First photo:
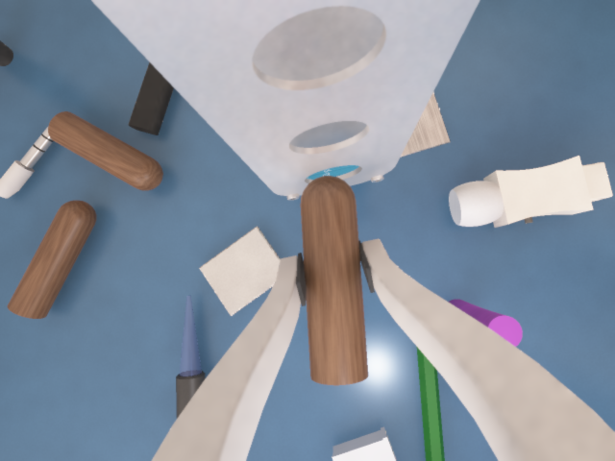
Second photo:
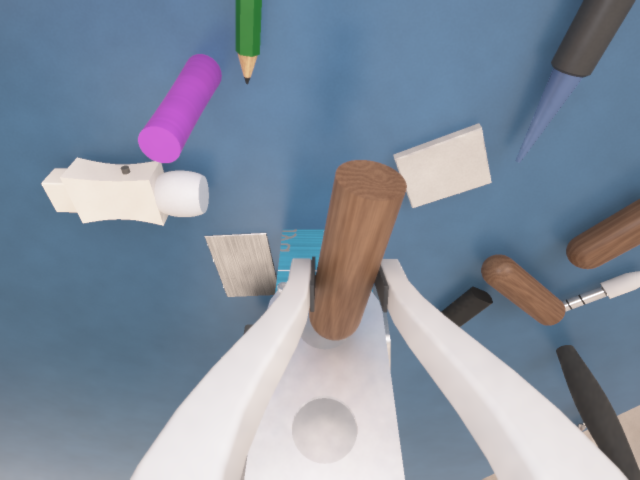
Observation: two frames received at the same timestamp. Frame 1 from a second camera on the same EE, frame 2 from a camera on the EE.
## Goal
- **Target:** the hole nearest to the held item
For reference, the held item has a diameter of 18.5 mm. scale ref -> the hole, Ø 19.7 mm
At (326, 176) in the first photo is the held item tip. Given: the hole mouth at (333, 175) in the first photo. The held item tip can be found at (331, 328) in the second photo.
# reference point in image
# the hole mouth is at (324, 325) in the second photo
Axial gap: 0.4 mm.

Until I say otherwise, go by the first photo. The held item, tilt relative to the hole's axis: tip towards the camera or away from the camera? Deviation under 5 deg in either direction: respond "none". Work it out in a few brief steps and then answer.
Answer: Tip at (326, 176)
50 mm back along its center line: (336, 329)
If it were straight, that would be at (357, 327)
The difference has a component of 0.5 px away from the camera
At about 0.51 px/mm, that's 0.5 / 0.51 = 1.0 mm
Its rear end leans asin(1.0 / 50) = 1° that way, so its tip points towards the camera
So: none

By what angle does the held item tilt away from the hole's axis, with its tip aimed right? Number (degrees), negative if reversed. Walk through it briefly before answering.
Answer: Tip at (326, 176)
50 mm back along its center line: (336, 329)
If it were straight, that would be at (357, 327)
The difference has a component of 21.5 px left
At about 3.12 px/mm, that's 21.5 / 3.12 = 6.9 mm
Its rear end leans asin(6.9 / 50) = 8° that way, so its tip points right
So: 8

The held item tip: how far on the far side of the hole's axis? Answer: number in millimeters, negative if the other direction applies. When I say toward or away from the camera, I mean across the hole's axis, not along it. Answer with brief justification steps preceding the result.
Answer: The first photo: tip at (326, 176), hole at (333, 175)
The second photo: tip at (331, 328), hole at (324, 325)
Let g be the gap along the axis, d the offset away from the first photo's camera, and s the offset to the right in the first photo
s ≈ -2.4 mm
In the first photo it looks 0.0 mm out along the axis: 0.97 g + 0.24 d = 0.0
In the second photo it looks -1.0 mm out along the axis: 0.57 g + 0.82 d - 0.02 s = -1.0
Solving: g = 0.4 mm, d = -1.5 mm
So: -1.5
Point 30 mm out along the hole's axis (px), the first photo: (351, 262)
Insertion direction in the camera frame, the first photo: [-0.19, -0.97, 0.11]
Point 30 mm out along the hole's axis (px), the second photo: (325, 270)
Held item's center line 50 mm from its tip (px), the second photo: (359, 223)
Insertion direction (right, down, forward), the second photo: [0.00, 0.73, 0.68]
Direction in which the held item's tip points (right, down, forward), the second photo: [-0.14, 0.74, 0.66]
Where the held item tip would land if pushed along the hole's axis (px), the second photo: (331, 329)
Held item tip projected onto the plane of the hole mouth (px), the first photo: (326, 175)
